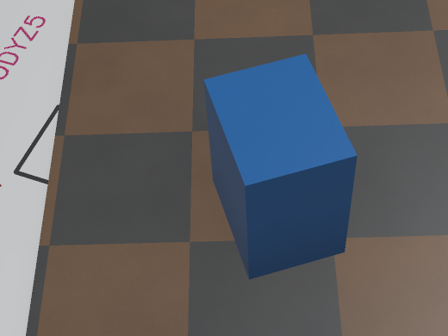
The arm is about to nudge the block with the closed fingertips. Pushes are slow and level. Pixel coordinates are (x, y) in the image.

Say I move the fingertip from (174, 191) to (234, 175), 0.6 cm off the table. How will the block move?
It slides, and turns clockwise by about 30° (seen from above).
